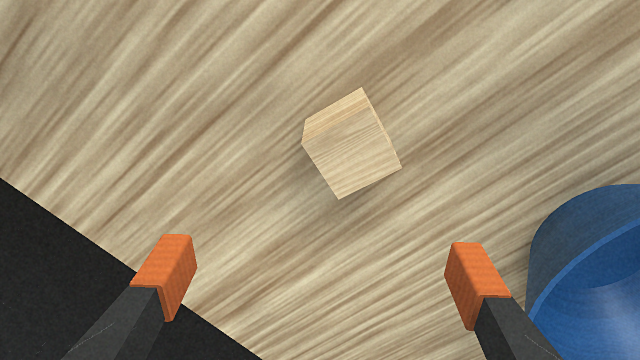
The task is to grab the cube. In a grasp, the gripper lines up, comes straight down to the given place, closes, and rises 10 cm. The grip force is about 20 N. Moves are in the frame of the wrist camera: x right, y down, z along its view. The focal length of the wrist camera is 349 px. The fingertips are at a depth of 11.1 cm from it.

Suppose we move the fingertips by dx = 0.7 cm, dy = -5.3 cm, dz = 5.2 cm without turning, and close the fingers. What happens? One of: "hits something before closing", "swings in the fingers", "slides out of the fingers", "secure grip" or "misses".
slides out of the fingers
